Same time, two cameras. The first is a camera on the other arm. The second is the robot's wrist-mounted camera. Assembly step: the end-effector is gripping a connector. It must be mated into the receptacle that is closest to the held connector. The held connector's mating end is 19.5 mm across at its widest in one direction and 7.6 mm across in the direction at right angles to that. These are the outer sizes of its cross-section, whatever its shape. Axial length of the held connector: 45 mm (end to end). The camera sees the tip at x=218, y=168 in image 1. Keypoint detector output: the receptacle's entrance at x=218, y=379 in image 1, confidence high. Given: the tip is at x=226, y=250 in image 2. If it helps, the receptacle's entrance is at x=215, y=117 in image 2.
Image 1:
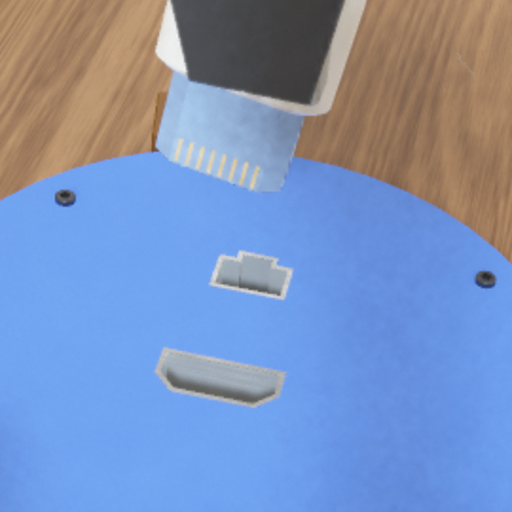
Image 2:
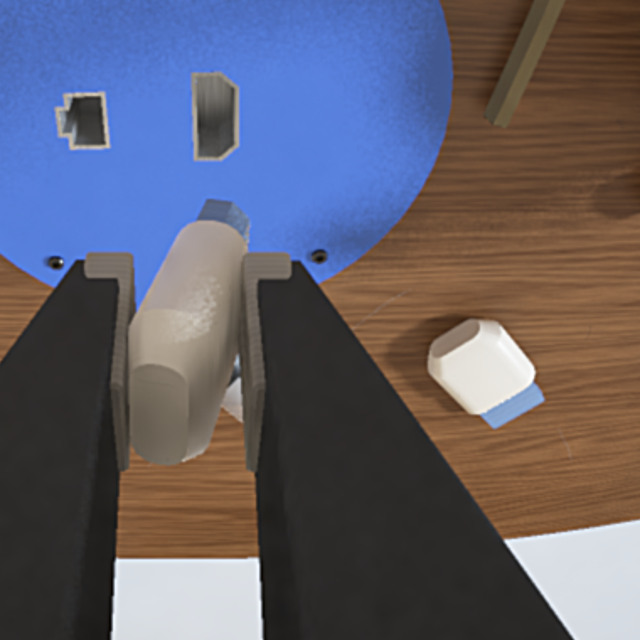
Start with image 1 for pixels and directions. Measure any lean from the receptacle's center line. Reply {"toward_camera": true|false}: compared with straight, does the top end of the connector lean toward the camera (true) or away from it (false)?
{"toward_camera": false}
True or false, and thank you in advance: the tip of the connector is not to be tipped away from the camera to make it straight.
False
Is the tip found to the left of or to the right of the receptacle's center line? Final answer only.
left
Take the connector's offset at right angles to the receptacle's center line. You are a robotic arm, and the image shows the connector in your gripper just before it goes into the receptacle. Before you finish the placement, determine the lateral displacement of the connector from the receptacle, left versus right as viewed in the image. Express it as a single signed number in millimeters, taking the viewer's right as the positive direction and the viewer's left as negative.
-3 mm
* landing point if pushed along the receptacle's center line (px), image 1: x=203, y=379
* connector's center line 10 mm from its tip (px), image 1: x=236, y=104
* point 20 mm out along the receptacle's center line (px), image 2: x=218, y=167
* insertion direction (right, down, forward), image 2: [0.00, -0.55, 0.84]
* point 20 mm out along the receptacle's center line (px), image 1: x=225, y=289
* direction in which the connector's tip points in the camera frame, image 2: [0.23, -0.40, 0.89]
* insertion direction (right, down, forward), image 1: [-0.07, 0.63, 0.78]
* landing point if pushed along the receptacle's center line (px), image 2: x=219, y=127
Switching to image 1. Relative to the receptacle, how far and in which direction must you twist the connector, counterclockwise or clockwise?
Twist it 2° counterclockwise.
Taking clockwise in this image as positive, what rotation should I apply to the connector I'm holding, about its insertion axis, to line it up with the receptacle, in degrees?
-2°
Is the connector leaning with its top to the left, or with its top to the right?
Top to the right
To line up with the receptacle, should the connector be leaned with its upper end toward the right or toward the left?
Its upper end should be leaned toward the left.
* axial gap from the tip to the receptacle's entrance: 43 mm
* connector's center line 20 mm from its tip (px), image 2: x=201, y=312
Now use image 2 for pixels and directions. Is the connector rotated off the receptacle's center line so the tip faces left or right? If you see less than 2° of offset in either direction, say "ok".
right
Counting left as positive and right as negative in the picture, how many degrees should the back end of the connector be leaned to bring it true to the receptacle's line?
-13°
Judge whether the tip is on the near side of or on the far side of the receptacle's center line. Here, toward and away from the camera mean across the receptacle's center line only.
far side
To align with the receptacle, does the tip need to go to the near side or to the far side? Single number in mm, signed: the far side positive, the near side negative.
-2
